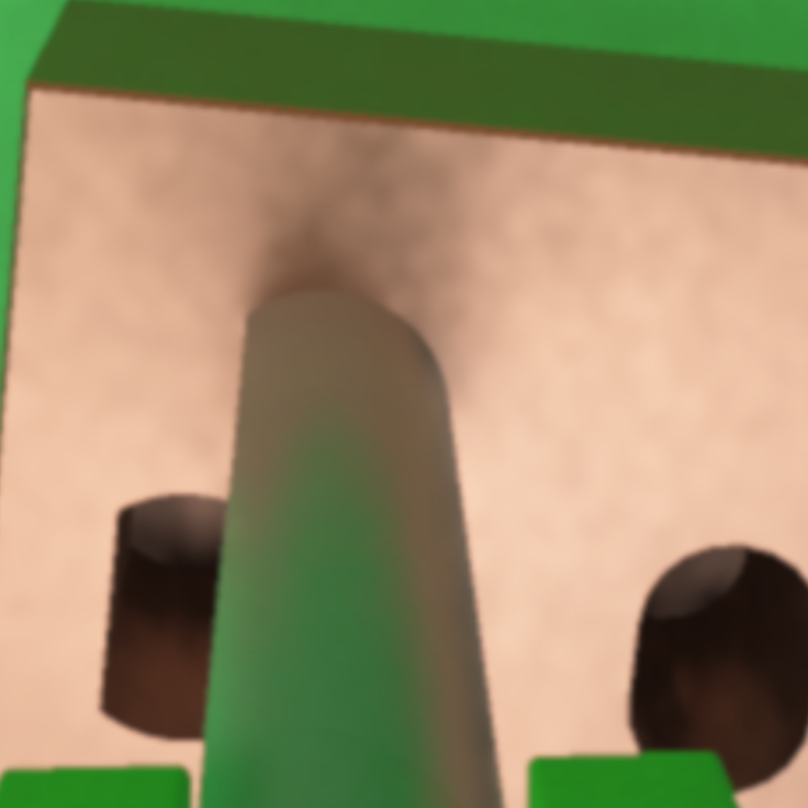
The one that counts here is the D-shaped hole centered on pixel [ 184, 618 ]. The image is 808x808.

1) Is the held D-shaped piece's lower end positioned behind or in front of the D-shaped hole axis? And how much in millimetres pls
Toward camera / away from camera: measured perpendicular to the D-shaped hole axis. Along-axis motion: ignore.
in front, 13.8 mm
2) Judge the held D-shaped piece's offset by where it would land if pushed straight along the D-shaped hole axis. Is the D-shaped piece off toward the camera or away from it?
toward
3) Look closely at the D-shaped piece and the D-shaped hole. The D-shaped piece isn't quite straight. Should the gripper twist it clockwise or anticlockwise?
clockwise
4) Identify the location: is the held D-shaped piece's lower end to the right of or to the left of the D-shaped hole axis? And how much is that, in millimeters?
right, 7.6 mm
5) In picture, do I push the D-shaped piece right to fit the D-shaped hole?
No
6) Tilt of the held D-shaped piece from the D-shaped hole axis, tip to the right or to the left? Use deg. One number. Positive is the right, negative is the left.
0.0
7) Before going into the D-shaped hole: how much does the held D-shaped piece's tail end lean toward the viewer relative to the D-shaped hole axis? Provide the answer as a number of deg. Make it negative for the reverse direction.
0.0
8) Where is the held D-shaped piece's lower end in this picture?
(322, 414)
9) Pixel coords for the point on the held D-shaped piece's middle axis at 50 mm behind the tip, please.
(320, 739)
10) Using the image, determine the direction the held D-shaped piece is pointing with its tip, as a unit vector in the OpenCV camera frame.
[0.00, -0.19, 0.98]
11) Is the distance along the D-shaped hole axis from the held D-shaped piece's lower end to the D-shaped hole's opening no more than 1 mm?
yes
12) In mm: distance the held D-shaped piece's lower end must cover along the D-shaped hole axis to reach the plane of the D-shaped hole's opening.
0.2 mm
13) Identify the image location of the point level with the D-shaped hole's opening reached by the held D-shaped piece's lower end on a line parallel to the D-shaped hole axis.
(322, 413)
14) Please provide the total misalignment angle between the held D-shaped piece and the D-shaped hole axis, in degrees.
0.0°
